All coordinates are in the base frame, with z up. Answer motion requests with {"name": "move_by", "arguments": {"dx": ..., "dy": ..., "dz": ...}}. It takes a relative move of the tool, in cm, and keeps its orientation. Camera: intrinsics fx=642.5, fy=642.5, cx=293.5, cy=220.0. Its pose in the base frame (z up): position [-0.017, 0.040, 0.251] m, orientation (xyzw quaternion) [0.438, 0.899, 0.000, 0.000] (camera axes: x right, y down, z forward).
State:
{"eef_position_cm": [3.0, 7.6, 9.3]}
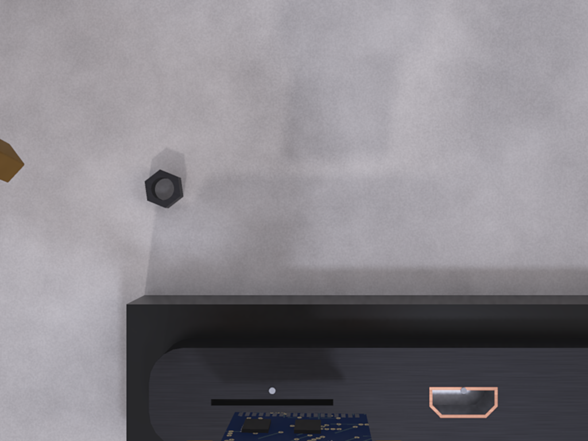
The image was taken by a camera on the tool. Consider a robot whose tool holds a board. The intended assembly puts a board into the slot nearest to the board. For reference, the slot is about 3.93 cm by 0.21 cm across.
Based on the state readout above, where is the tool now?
[3.0, 7.6, 9.3]
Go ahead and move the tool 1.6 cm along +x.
{"name": "move_by", "arguments": {"dx": 1.6, "dy": 0.0, "dz": 0.0}}
